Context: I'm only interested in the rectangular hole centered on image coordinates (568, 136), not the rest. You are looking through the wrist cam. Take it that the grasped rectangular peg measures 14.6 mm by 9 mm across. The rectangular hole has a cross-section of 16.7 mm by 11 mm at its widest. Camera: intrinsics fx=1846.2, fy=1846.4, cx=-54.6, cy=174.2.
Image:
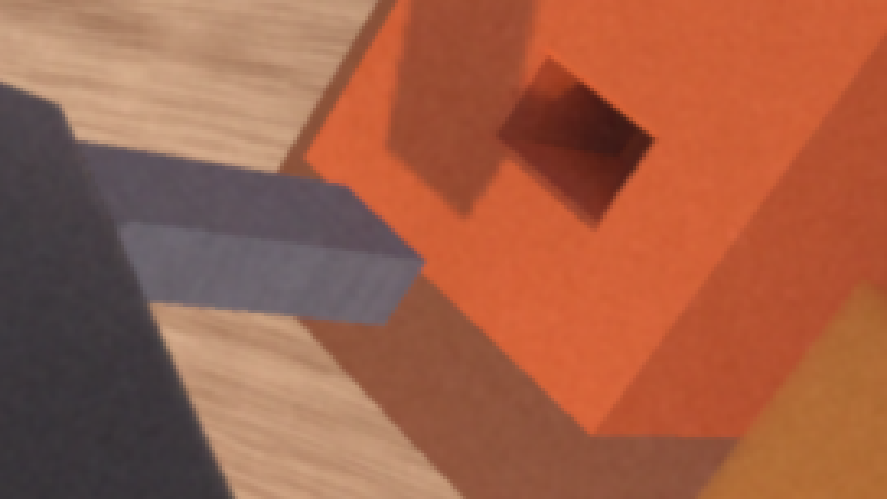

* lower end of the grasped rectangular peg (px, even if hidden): (369, 254)
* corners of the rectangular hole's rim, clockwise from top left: (544, 53), (651, 137), (593, 222), (491, 135)
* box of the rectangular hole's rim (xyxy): [491, 53, 651, 222]
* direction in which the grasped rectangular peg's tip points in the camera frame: [0.78, 0.11, 0.62]
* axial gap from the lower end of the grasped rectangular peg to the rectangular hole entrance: 10.2 mm
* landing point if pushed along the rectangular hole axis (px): (426, 260)
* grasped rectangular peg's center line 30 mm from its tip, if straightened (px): (180, 236)

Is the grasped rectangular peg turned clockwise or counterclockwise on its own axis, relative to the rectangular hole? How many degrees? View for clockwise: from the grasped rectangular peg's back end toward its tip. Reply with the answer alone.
0°

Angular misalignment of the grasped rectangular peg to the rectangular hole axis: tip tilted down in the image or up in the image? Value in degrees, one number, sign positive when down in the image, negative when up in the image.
1

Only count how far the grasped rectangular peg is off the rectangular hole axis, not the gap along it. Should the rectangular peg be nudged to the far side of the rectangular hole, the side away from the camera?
No

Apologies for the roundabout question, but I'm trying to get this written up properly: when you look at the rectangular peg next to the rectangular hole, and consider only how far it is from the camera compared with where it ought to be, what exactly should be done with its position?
Move it closer to the camera
